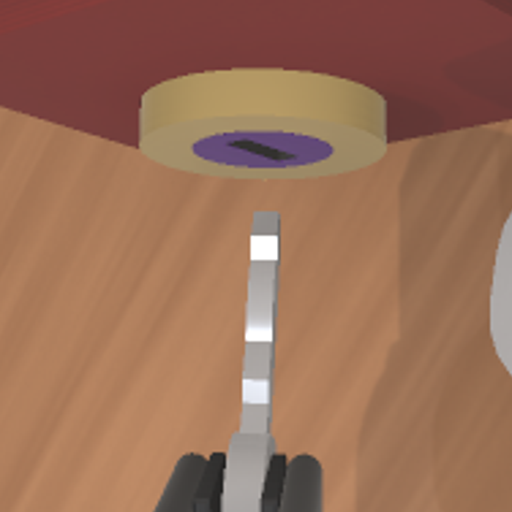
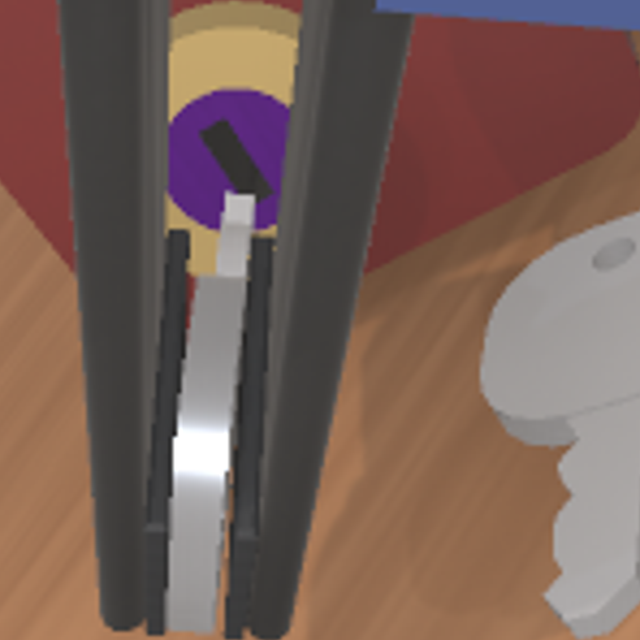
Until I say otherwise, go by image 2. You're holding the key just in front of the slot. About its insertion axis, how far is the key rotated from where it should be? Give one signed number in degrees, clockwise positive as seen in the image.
+36°
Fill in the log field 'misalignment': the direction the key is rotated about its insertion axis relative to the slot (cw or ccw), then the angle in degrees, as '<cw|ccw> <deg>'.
cw 36
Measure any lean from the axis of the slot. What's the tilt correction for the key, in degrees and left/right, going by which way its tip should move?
2° left
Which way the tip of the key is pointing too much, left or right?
It points too much to the right.
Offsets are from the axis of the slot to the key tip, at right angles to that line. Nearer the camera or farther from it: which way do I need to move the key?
Nearer the camera.
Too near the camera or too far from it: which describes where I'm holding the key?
Too far from it.
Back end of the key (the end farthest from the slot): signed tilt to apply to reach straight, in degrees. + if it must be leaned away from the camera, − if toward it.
2°
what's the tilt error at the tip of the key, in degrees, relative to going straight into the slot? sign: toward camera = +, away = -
-2°
